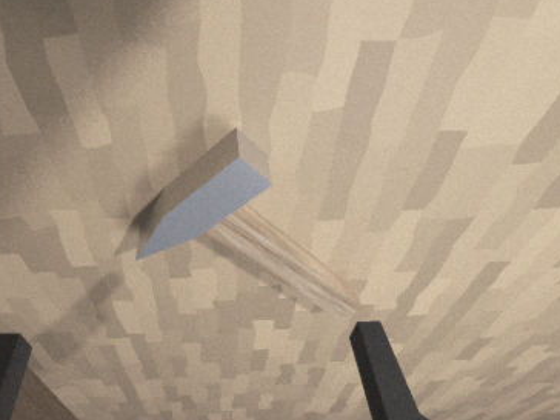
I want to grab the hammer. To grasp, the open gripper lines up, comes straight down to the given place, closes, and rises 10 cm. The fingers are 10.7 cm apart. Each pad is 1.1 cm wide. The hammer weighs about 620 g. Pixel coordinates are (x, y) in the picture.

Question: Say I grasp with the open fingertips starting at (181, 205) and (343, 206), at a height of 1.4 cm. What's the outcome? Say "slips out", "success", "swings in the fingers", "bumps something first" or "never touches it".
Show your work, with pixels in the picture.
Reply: Way in: a finger hits the hammer at (169, 225).
Answer: bumps something first
